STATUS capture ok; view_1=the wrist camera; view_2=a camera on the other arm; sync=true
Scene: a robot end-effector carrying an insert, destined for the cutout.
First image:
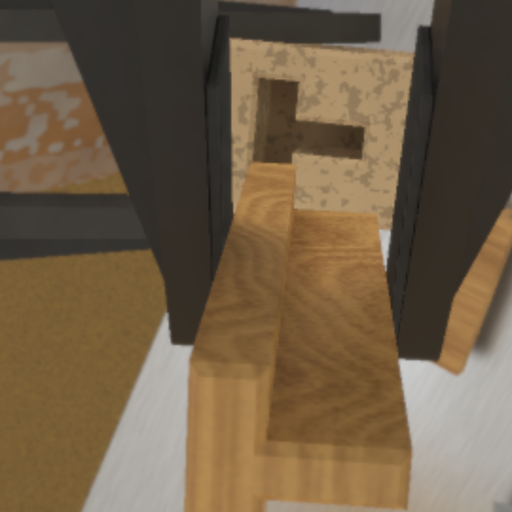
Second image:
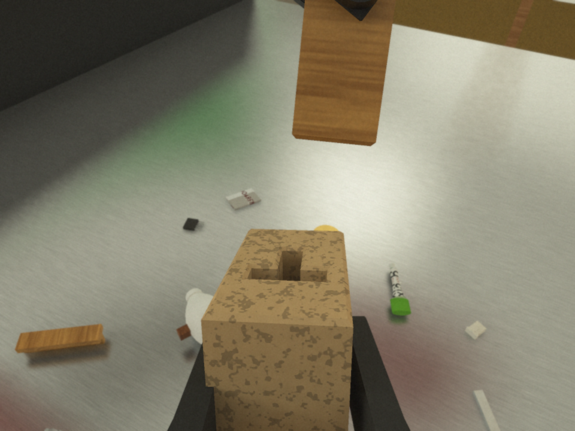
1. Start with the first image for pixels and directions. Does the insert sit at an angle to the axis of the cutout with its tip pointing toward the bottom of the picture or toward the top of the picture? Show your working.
Tip at (311, 226)
50 mm back along its center line: (302, 379)
If it were straight, that would be at (247, 322)
The difference has a component of 56.7 px toward the bottom of the picture
At about 11.32 px/mm, that's 56.7 / 11.32 = 5.0 mm
Its back end leans asin(5.0 / 50) = 6° that way, so its tip points toward the top of the picture
So: up

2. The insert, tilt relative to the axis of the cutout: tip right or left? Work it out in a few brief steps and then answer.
Tip at (311, 226)
50 mm back along its center line: (302, 379)
If it were straight, that would be at (247, 322)
The difference has a component of 54.8 px right
At about 11.58 px/mm, that's 54.8 / 11.58 = 4.7 mm
Its back end leans asin(4.7 / 50) = 5° that way, so its tip points left
So: left

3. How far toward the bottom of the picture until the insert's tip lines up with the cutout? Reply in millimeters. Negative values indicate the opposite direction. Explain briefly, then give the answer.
Tip at (311, 226), cutout at (308, 138)
Gap along the axis ≈ 26.1 mm
Pushed straight in, it lands at (330, 197)
Its miss has a component of 58.5 px toward the bottom of the picture
Scale that way ≈ 6.66 px/mm
Offset = 58.5 / 6.66 = 8.8 mm
So: -8.8

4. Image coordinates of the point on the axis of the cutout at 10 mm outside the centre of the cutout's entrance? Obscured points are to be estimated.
(300, 144)

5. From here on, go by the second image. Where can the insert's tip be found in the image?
(331, 141)

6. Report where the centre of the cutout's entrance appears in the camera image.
(289, 262)

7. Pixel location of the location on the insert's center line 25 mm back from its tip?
(346, 14)

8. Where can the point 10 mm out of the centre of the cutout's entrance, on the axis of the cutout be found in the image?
(289, 219)

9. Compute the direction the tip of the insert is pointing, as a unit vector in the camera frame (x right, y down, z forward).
[-0.10, 0.97, 0.20]

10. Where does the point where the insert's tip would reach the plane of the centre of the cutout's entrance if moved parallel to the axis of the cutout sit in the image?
(328, 255)

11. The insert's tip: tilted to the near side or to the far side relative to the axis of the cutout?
near side
